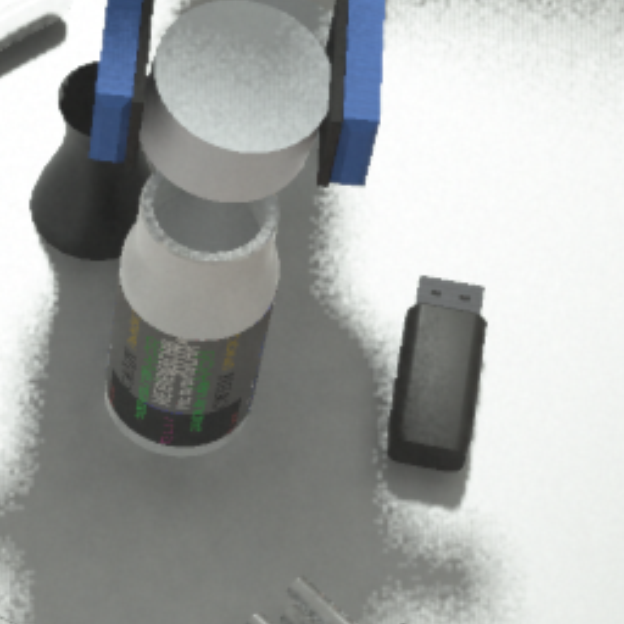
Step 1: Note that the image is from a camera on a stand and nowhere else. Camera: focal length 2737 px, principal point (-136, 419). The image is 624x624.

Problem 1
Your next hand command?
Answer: Tilt the held lid's tail end 6° left and 5° to the far side, pivoting on its leading end. Move the held lid 1.1 mm to the far side. Then slide it straight on.
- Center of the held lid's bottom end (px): (223, 127)
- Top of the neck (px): (210, 206)
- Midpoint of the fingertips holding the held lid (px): (231, 146)
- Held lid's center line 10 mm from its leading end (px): (234, 98)
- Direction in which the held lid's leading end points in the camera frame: [-0.09, 0.43, 0.90]
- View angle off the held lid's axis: 34°
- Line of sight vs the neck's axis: 37°
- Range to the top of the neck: 53.4 cm

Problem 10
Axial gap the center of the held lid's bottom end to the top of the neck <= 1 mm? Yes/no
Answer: No
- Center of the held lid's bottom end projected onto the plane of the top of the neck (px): (209, 210)
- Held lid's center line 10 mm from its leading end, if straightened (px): (229, 93)
